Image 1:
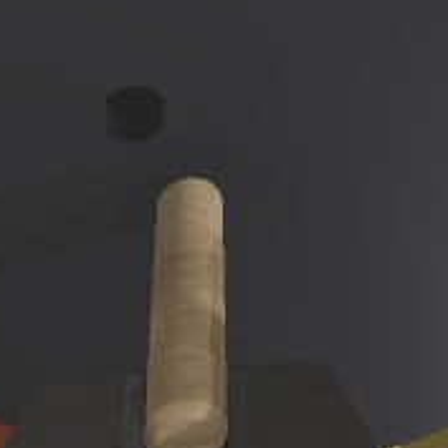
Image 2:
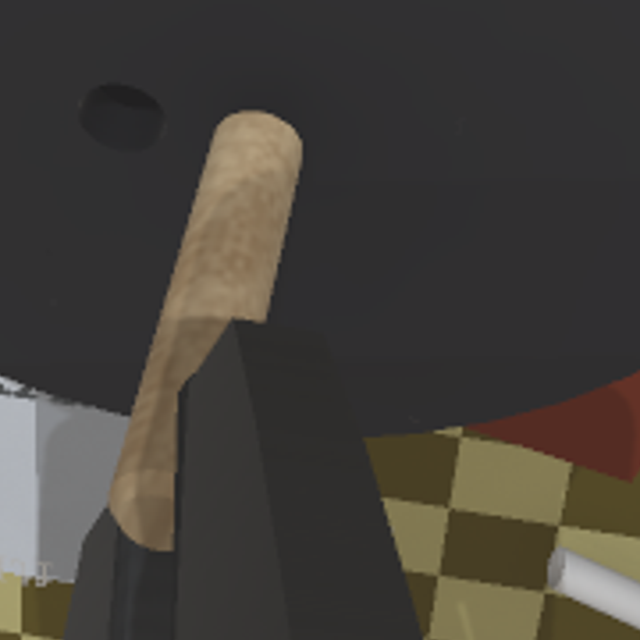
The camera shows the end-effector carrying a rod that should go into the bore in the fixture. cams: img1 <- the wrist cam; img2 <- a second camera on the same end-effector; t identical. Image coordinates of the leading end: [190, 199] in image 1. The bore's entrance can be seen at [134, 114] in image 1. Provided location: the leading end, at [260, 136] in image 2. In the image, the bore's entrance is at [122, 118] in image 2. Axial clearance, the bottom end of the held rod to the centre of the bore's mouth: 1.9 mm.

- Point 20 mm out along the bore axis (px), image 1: [122, 244]
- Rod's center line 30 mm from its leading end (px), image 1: [186, 428]
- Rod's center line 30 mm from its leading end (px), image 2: [165, 502]
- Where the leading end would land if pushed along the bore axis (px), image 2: [264, 118]
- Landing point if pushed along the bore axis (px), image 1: [190, 187]
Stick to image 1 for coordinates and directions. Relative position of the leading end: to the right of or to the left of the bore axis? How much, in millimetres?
Right, 7.0 mm
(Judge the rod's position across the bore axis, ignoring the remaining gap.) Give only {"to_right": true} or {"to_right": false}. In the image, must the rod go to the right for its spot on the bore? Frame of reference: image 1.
{"to_right": false}
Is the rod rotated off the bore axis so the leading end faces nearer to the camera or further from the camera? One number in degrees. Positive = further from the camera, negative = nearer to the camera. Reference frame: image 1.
1
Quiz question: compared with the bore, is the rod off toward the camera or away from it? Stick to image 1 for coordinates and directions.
Away from it
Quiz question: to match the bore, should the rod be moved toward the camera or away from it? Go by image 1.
Toward it
